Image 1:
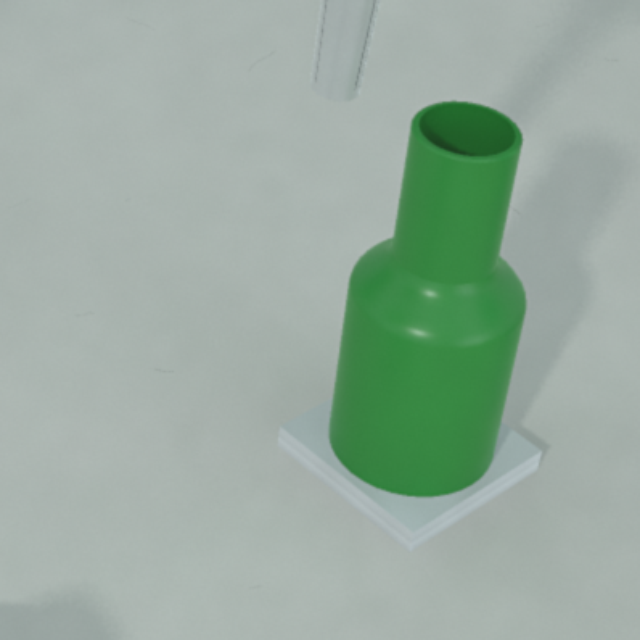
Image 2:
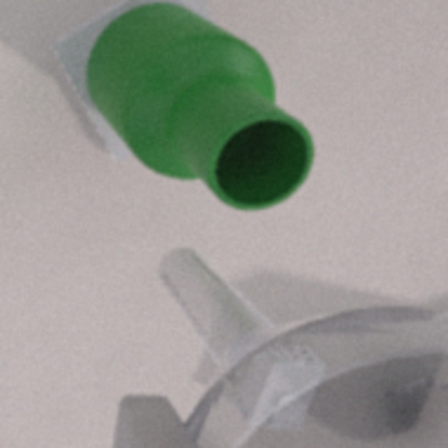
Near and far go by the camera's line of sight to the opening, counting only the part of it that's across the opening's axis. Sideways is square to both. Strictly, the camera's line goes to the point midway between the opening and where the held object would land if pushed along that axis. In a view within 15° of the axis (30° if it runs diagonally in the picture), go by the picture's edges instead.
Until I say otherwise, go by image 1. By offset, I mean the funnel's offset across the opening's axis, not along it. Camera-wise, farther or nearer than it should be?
Farther
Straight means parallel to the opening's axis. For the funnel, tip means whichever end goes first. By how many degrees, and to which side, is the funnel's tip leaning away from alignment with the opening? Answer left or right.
3 degrees, left
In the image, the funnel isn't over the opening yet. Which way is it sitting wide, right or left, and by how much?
Left, 23.9 mm
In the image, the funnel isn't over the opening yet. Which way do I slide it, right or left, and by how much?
Right, 23.9 mm
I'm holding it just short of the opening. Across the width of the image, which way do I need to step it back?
To the right.
